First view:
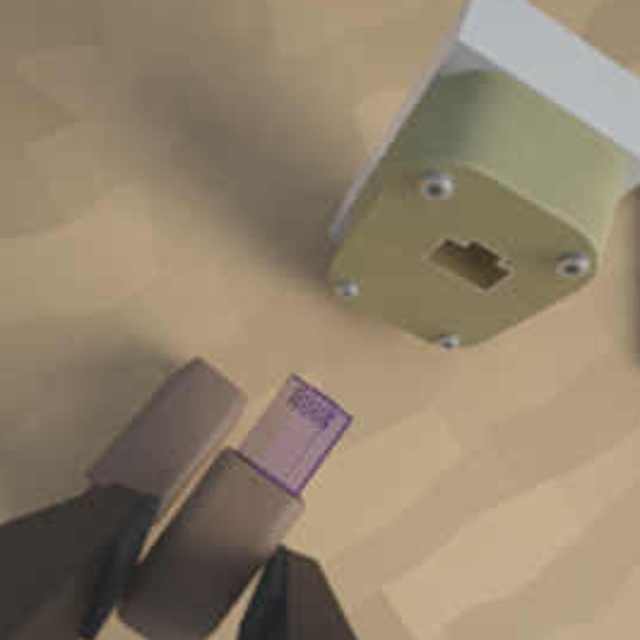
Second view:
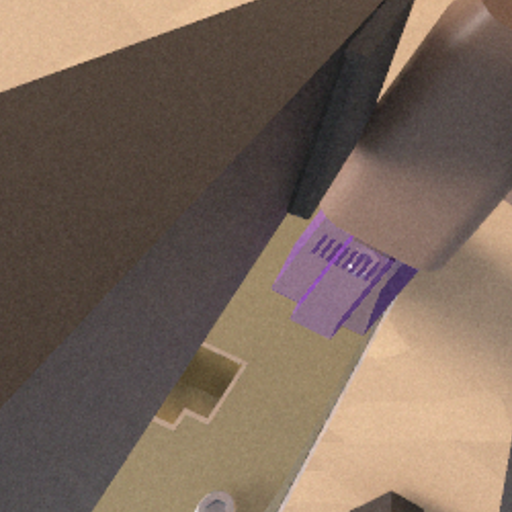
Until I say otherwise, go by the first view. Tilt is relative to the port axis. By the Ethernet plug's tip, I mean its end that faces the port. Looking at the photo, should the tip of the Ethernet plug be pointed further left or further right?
It should be pointed further left.
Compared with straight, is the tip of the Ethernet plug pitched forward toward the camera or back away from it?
The tip is pitched forward toward the camera.
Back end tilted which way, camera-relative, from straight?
Away from the camera.
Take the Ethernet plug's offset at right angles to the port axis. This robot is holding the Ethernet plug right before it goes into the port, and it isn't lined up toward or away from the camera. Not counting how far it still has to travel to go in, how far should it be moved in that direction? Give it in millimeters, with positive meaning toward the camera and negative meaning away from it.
-1 mm
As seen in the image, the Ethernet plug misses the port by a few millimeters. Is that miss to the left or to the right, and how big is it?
To the left, 15 mm
